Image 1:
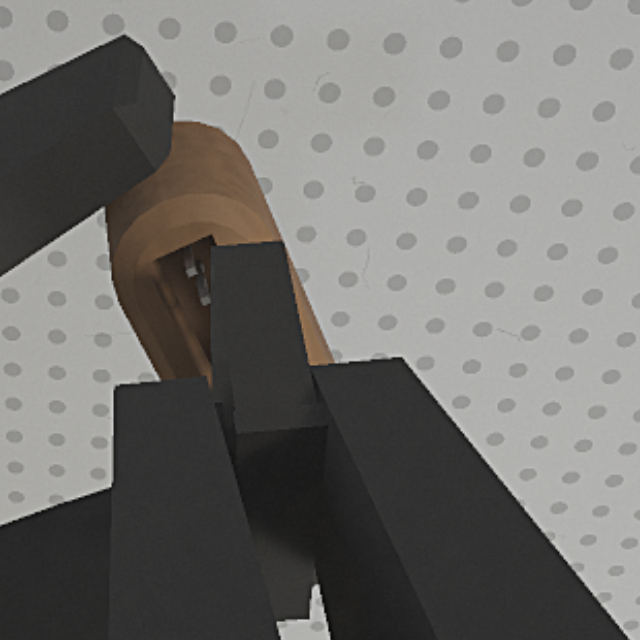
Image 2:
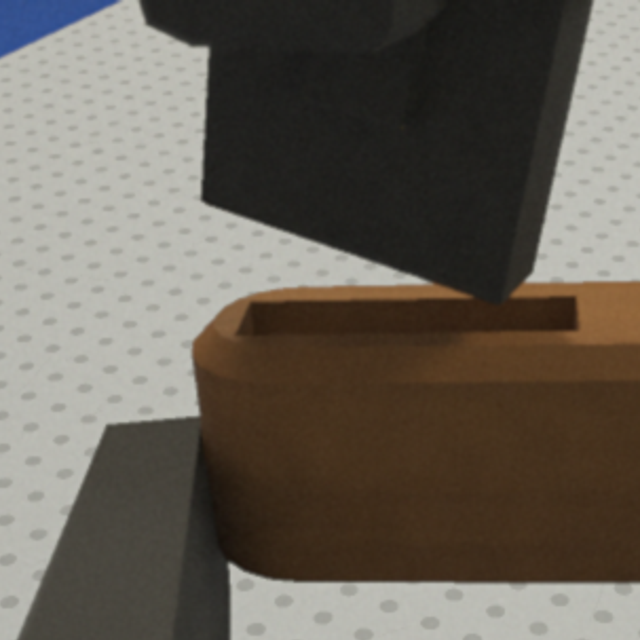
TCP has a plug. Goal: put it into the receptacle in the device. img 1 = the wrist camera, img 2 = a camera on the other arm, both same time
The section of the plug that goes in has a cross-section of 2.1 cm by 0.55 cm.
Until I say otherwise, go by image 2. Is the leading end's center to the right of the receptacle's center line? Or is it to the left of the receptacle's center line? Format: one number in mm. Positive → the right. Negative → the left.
-2.5
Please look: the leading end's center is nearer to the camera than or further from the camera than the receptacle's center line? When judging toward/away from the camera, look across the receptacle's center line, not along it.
further
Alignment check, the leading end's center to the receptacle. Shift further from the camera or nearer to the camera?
nearer
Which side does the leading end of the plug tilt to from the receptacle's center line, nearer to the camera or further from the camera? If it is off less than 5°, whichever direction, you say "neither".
further
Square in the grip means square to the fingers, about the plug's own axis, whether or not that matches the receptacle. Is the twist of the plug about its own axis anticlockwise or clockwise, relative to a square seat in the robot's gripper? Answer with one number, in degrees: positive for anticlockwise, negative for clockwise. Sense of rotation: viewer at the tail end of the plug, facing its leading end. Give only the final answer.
0
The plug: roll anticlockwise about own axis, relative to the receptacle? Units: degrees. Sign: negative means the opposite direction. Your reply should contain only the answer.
-21
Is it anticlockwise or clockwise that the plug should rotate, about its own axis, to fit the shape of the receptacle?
anticlockwise
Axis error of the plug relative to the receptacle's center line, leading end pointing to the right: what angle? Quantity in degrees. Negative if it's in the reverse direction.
-11
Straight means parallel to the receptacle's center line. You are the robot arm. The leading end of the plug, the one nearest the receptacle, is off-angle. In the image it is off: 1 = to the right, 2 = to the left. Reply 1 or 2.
2
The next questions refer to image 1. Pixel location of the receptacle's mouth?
(227, 351)
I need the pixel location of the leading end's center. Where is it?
(244, 343)
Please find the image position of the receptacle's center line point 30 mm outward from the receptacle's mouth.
(280, 586)
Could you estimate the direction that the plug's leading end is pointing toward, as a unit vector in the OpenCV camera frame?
[-0.06, -0.80, 0.60]
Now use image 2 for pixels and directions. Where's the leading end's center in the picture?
(364, 241)
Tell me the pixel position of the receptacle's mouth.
(408, 315)
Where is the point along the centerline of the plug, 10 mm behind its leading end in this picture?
(386, 81)
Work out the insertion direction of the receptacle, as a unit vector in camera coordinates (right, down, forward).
[0.05, 0.84, 0.55]
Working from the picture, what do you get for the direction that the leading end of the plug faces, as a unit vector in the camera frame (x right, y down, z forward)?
[-0.14, 0.77, 0.63]
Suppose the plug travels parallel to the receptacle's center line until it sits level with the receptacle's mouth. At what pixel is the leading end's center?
(368, 304)
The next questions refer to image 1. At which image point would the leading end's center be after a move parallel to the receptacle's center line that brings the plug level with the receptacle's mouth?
(237, 316)
